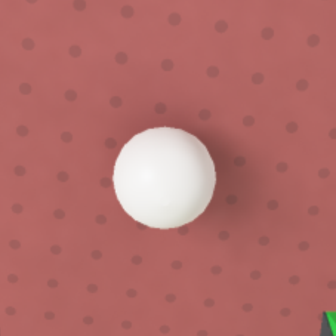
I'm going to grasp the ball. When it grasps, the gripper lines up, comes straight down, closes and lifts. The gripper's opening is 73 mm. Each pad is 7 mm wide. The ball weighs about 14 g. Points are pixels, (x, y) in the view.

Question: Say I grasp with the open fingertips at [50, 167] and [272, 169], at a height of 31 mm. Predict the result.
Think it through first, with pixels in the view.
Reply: Way in: clear.
The fingers overlap it by 3 mm from their tips.
They meet a corner or a slope.
That's too steep for friction to hold.
Answer: It slips out of the fingers as they lift.
